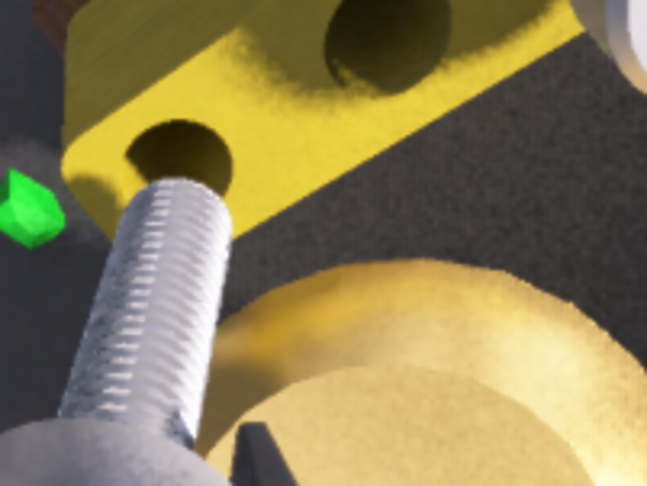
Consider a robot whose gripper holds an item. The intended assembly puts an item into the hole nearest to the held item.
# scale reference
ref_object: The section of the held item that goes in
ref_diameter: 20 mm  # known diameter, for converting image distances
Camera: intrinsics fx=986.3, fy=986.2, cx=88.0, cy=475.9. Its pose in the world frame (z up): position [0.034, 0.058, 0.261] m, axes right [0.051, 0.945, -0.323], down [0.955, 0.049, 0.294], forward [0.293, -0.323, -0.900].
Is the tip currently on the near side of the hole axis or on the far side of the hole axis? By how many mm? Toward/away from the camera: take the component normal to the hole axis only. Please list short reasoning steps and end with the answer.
Tip at [177, 226], hole at [176, 173]
Gap along the axis ≈ 12.9 mm
Pushed straight in, it lands at [172, 188]
Its miss has a component of 14.5 px to the far side
Scale that way ≈ 4.89 px/mm
Offset = 14.5 / 4.89 = 3.0 mm
=> far side, 3.0 mm

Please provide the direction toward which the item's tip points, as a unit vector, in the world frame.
[-0.46, -0.07, -0.88]

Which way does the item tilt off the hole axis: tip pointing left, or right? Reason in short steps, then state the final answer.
Tip at [177, 226]
50 mm back along its center line: [130, 413]
If it were straight, that would be at [199, 416]
The difference has a component of 67.5 px left
At about 7.05 px/mm, that's 67.5 / 7.05 = 9.6 mm
Its rear end leans asin(9.6 / 50) = 11° that way, so its tip points right
=> right

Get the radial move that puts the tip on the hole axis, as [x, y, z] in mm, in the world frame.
[-2.7, 1.1, 1.2]
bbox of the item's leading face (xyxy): [126, 179, 228, 269]
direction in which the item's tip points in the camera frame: [0.19, -0.71, 0.68]
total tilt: 11°
